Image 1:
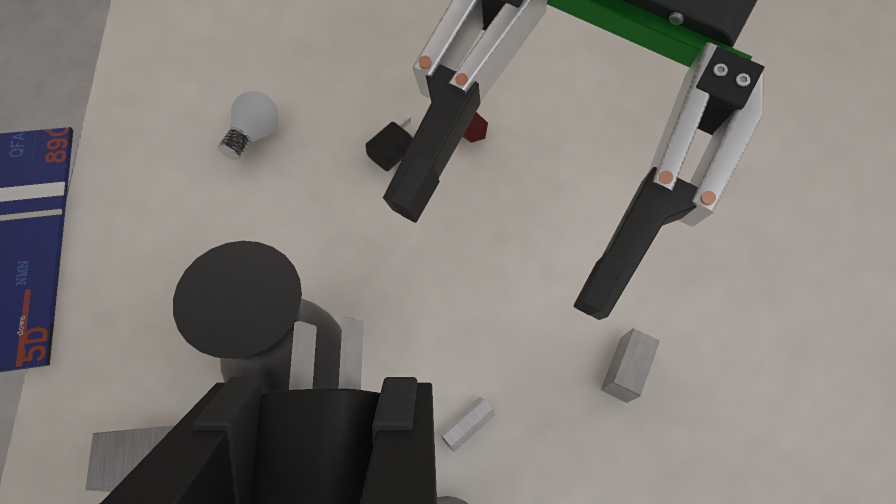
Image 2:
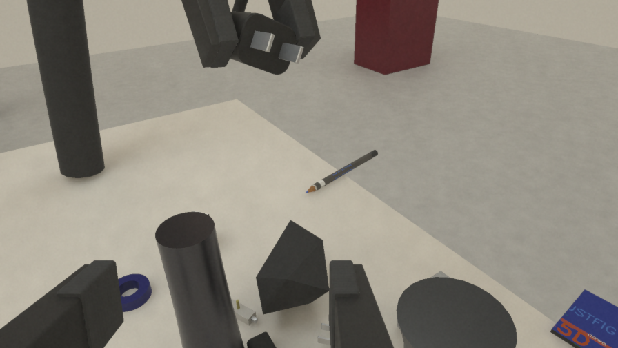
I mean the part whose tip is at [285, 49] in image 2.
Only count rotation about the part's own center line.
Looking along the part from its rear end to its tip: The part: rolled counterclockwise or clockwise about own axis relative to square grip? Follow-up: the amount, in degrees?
23 deg counterclockwise

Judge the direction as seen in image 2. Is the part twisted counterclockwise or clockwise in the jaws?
clockwise

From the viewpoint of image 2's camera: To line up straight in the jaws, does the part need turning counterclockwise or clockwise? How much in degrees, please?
23 deg counterclockwise

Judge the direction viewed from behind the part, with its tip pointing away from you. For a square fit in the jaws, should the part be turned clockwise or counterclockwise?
clockwise
